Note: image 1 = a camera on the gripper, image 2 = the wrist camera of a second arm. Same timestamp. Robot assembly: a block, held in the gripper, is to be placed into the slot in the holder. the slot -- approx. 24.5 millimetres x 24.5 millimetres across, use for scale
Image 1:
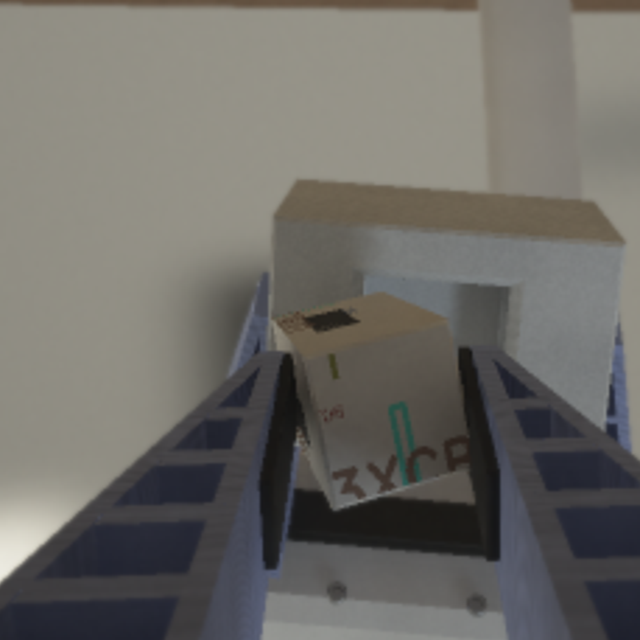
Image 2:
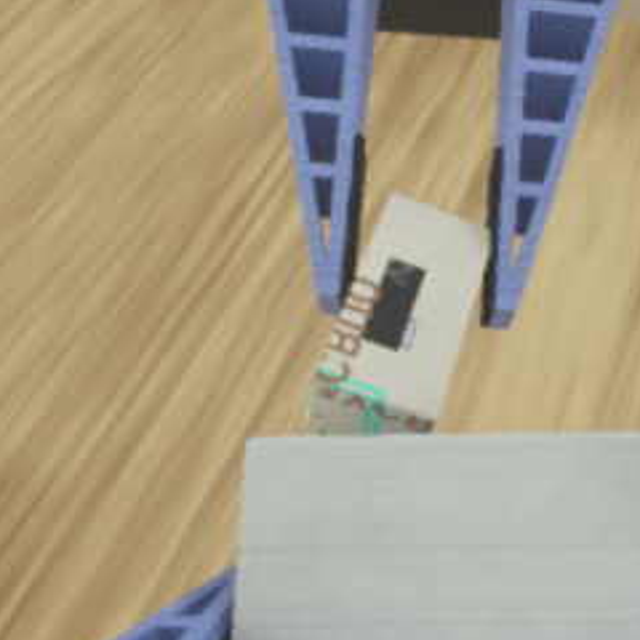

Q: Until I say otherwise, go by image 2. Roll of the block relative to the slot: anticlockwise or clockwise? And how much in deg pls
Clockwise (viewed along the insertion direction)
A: anticlockwise, 14 degrees
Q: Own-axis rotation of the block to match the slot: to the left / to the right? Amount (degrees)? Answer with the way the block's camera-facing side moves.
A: left, 14 degrees
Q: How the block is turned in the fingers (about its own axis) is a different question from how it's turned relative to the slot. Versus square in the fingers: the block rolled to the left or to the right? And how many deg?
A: right, 10 degrees
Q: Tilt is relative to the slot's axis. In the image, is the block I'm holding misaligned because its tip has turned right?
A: No
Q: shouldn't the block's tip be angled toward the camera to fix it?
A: no
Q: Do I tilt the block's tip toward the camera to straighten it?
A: No.
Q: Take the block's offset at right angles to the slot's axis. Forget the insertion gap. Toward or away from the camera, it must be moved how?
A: Toward the camera
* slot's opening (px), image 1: [431, 355]
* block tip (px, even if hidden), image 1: [338, 360]
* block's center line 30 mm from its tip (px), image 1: [378, 399]
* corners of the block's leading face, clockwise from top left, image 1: [274, 319], [378, 294], [399, 399], [295, 427]
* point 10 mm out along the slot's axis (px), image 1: [432, 381]
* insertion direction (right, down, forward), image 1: [0.04, -0.17, 0.98]
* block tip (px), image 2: [365, 427]
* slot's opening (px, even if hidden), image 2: [466, 462]
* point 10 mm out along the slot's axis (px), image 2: [465, 398]
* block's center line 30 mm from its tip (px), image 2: [419, 277]
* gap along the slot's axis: 5.8 mm
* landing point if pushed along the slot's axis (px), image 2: [364, 464]
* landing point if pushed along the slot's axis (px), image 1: [341, 345]
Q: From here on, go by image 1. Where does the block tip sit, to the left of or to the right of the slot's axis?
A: left
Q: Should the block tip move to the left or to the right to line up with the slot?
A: right
